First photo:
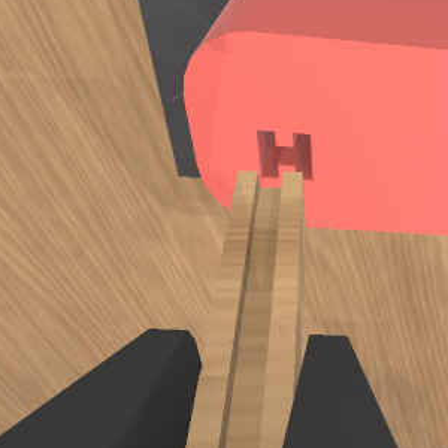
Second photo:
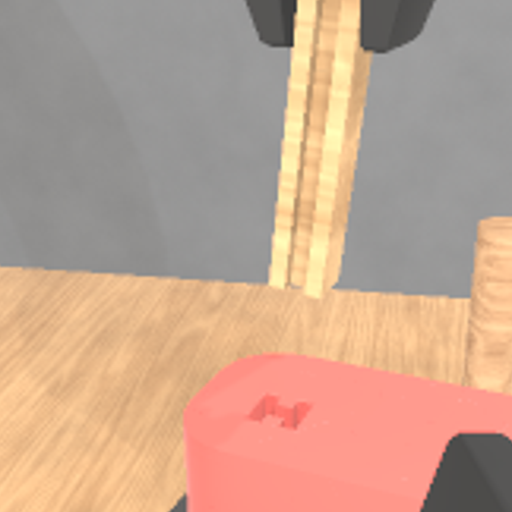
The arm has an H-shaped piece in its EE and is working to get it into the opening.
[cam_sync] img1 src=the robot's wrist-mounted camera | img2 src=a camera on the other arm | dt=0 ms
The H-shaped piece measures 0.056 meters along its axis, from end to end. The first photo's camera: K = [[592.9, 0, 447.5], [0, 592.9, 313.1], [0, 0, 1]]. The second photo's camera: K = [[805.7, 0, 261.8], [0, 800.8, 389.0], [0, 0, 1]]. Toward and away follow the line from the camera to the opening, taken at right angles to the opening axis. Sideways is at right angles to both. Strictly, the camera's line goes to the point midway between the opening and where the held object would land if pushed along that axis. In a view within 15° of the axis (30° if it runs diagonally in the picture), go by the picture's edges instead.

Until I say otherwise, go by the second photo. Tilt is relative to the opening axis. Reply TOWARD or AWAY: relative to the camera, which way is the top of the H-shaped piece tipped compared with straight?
TOWARD

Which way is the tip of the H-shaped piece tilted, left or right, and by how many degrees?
Left, 5 degrees

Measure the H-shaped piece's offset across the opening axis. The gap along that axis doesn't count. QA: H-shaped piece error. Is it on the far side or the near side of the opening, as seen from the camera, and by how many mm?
Far side, 4.1 mm

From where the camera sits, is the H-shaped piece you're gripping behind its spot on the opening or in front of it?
Behind

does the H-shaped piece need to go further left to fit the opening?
yes

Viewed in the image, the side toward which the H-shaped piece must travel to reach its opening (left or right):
Left

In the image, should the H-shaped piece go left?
Yes
